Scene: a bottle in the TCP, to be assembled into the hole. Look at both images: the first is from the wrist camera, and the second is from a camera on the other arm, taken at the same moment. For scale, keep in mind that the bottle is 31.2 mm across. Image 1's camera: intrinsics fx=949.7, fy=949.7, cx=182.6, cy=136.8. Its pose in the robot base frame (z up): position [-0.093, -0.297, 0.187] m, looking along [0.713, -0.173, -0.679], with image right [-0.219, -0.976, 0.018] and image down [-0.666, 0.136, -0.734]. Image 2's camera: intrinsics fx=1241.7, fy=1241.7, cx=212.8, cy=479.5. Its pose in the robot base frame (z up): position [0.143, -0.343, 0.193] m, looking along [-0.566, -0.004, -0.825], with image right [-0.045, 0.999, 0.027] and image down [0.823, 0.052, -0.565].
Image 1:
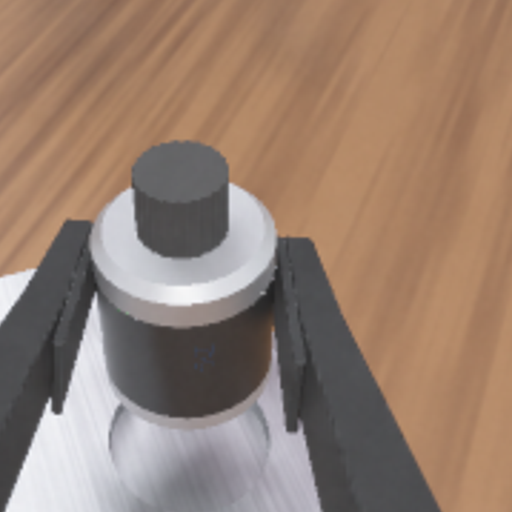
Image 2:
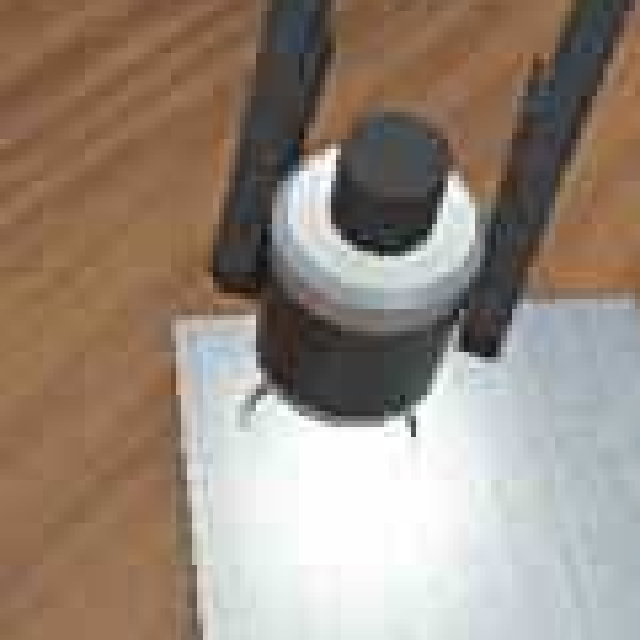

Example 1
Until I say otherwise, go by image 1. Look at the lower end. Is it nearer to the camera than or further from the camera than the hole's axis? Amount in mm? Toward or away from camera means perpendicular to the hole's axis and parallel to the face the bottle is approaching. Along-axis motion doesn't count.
Further, 1 mm
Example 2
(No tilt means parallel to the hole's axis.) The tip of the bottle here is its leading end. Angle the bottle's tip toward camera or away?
away
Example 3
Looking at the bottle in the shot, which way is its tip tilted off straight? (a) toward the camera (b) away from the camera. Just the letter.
a
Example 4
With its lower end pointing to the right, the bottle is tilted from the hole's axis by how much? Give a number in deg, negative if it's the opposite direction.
+3
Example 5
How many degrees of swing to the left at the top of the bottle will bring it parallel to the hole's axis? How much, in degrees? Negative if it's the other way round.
-3
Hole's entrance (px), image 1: (189, 436)
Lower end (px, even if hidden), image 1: (188, 366)
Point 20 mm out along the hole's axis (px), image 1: (191, 381)
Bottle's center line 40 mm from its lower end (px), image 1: (181, 208)
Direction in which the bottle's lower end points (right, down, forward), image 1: [0.03, 0.79, 0.61]
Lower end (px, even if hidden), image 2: (345, 356)
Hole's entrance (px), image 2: (329, 429)
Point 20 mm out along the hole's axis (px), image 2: (341, 359)
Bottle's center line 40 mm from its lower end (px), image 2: (386, 195)
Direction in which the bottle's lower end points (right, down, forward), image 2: [-0.05, 0.48, 0.88]
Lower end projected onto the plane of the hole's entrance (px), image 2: (330, 436)
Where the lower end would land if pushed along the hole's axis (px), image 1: (186, 429)
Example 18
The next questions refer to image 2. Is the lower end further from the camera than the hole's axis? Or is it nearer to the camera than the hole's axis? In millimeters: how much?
Nearer, 2 mm
